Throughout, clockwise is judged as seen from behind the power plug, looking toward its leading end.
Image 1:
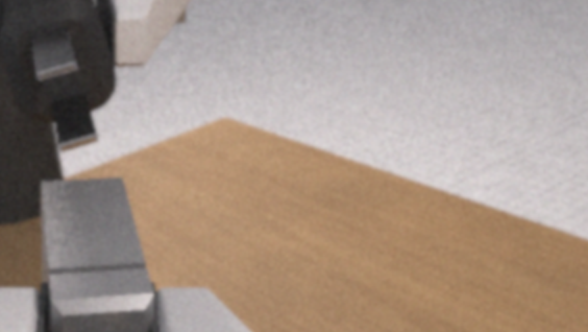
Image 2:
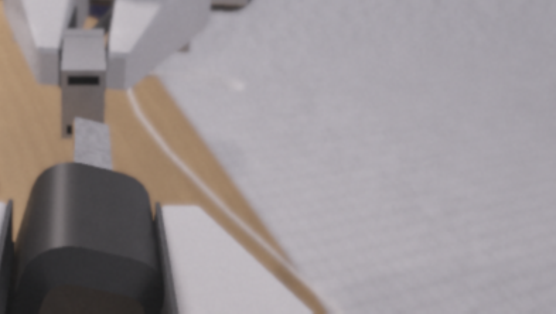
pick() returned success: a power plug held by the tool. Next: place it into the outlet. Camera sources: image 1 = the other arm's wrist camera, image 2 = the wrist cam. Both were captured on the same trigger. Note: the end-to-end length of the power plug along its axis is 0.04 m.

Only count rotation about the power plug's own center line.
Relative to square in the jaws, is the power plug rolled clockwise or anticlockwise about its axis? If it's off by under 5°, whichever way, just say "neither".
Clockwise

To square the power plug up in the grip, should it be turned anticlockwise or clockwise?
Anticlockwise
